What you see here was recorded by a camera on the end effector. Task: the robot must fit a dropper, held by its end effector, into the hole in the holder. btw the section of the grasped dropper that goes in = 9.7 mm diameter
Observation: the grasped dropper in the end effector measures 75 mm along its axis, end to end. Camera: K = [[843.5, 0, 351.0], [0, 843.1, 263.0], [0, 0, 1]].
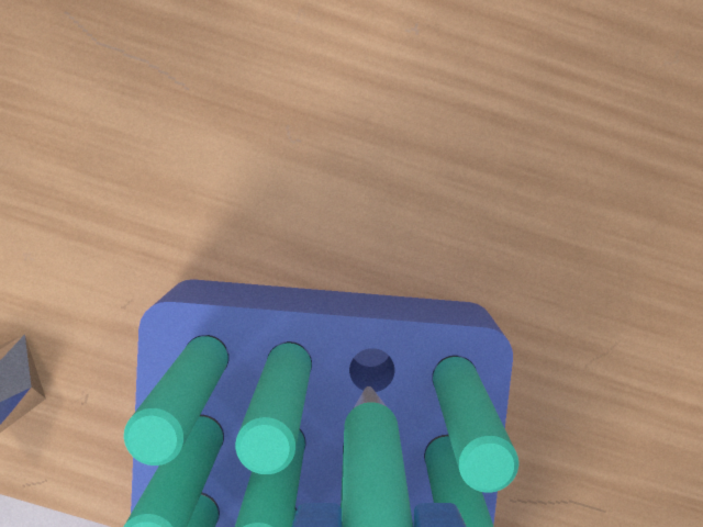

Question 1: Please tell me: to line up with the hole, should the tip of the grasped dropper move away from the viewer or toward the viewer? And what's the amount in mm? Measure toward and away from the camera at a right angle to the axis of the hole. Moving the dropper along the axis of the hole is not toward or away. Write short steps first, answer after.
Tip at (368, 390), hole at (372, 370)
Gap along the axis ≈ 12.7 mm
Pushed straight in, it lands at (368, 373)
Its miss has a component of 3.2 px away from the viewer
Scale that way ≈ 4.11 px/mm
Offset = 3.2 / 4.11 = 0.8 mm
Answer: Toward, 0.8 mm

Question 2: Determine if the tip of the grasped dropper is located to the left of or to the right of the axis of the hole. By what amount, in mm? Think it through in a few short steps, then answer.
Tip at (368, 390), hole at (372, 370)
Gap along the axis ≈ 12.7 mm
Pushed straight in, it lands at (368, 373)
Its miss has a component of 4.2 px to the left
Scale that way ≈ 4.25 px/mm
Offset = 4.2 / 4.25 = 1.0 mm
Answer: Left, 1.0 mm

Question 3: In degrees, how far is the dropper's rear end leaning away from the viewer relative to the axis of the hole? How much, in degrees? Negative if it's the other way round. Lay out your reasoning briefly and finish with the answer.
If it were straight, the dropper would be seen about 18° from end-on
It's seen about 18° from end-on
Its rear end leans 18 - 18 = 0°
Answer: 0
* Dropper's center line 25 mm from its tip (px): (371, 432)
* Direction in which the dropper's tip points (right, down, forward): [0.00, -0.17, 0.99]
